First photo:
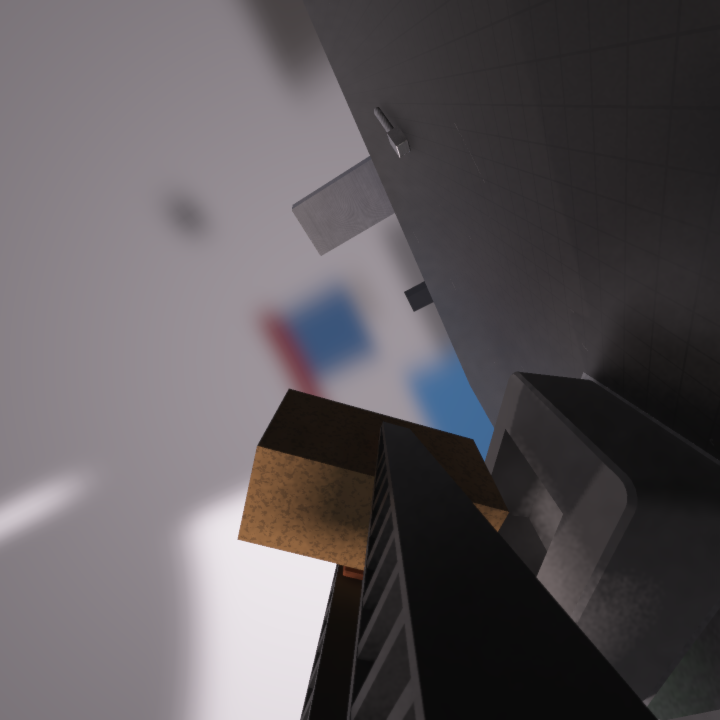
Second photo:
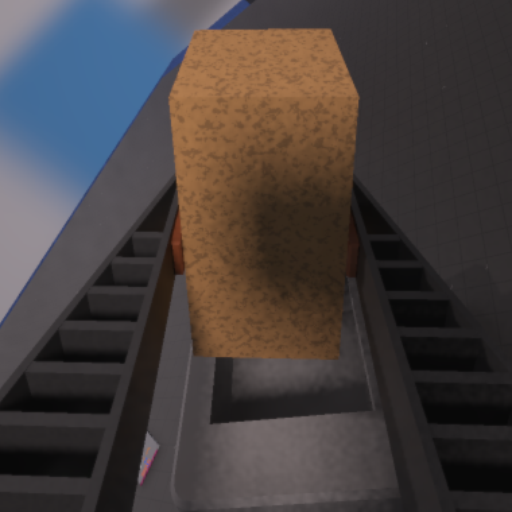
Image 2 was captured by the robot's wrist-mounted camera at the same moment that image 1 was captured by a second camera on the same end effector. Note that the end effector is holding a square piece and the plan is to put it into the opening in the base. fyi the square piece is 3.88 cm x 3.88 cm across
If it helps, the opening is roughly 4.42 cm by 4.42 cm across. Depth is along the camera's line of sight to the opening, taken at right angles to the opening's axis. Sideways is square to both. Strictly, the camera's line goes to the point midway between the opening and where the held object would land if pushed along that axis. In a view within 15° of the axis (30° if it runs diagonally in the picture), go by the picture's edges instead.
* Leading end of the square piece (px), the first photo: (467, 509)
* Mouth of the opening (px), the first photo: (511, 512)
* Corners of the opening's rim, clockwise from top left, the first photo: (505, 428), (563, 514), (519, 616), (480, 511)
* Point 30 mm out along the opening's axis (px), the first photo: (430, 503)
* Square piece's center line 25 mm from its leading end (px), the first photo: (405, 493)
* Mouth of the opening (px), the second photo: (286, 334)
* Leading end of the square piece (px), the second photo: (264, 291)
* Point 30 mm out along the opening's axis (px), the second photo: (269, 262)
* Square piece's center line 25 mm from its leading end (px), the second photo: (264, 228)
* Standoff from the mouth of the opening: 14.6 mm
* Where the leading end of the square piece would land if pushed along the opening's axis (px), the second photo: (273, 325)
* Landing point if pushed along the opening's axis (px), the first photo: (505, 514)

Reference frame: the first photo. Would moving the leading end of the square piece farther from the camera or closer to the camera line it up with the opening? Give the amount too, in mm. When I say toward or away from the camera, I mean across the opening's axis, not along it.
5.2 mm closer

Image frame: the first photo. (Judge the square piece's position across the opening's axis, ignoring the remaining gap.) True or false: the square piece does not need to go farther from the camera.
True

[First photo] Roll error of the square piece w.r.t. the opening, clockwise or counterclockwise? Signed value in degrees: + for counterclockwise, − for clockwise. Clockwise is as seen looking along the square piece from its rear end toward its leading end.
0

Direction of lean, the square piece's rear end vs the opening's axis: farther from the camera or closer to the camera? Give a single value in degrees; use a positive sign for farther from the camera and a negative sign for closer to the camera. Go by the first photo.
-7

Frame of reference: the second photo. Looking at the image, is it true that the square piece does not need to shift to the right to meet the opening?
No

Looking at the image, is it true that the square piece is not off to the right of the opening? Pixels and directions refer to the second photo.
Yes

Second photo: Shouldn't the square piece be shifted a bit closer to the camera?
Yes

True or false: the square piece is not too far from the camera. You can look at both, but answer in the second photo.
False
